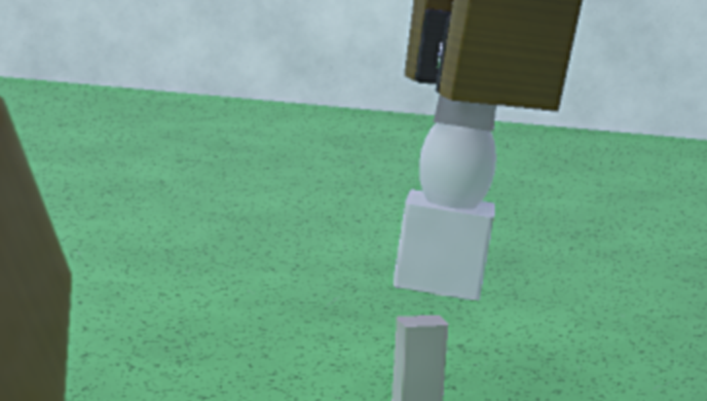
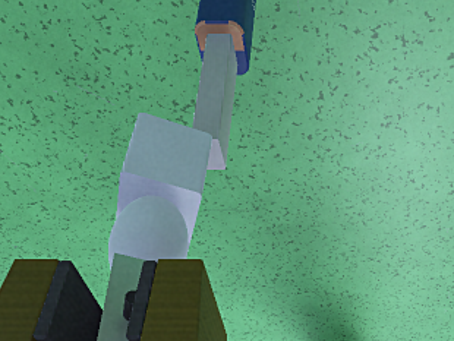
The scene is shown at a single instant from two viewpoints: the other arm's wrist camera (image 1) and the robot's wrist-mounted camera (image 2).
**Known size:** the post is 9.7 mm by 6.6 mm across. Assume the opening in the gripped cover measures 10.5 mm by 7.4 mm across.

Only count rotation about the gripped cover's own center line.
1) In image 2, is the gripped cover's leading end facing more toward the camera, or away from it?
Away
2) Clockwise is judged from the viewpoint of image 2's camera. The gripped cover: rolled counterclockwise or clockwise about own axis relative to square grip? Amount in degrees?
Clockwise, 22°
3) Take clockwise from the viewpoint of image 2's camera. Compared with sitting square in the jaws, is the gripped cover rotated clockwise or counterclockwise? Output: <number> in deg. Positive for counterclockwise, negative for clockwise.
-22
